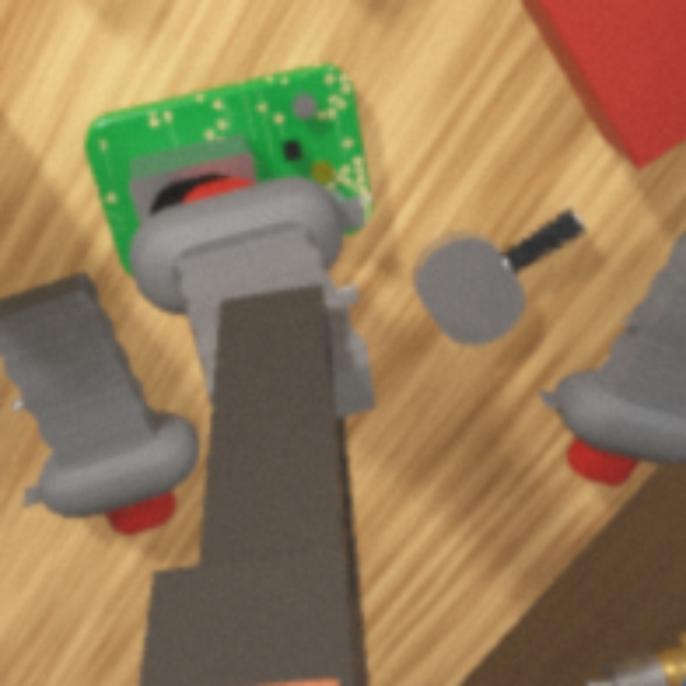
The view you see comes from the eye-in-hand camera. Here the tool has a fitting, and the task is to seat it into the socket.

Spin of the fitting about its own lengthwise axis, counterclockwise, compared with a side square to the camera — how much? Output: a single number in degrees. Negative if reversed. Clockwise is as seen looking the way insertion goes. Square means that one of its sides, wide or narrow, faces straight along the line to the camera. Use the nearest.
-6
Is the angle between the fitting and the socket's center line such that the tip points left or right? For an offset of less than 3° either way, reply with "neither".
Left
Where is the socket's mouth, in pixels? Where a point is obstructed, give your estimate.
[200, 210]
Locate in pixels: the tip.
[222, 205]
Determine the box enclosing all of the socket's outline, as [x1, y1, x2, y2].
[151, 173, 249, 245]
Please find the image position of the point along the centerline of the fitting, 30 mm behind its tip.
[250, 279]
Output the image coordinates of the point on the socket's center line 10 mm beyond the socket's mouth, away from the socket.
[203, 232]
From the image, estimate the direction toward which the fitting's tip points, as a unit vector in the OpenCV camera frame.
[-0.21, -0.52, 0.83]
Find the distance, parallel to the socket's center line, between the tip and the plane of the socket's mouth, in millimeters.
0.9 mm
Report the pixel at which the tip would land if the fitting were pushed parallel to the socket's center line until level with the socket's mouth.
[221, 203]
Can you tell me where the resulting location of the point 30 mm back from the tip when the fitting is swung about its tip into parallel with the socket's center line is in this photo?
[234, 276]
